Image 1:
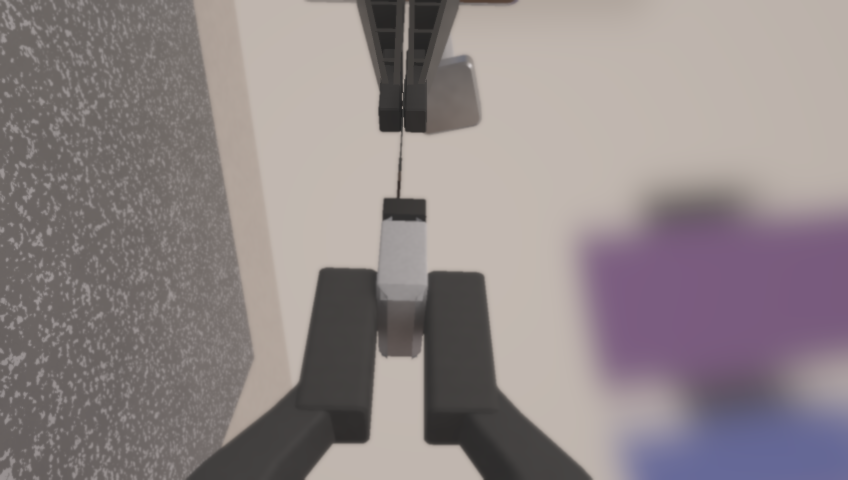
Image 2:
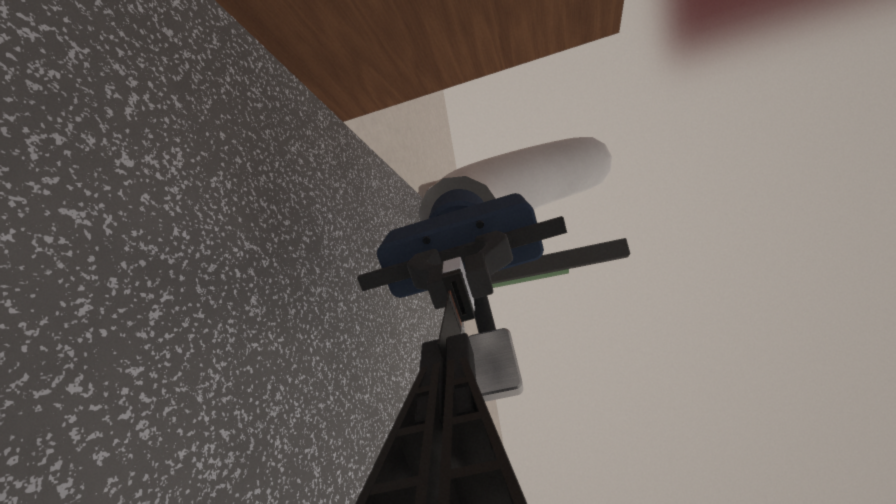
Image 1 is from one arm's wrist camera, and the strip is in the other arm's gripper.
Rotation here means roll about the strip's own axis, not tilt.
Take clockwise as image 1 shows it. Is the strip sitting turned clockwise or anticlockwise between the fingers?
clockwise
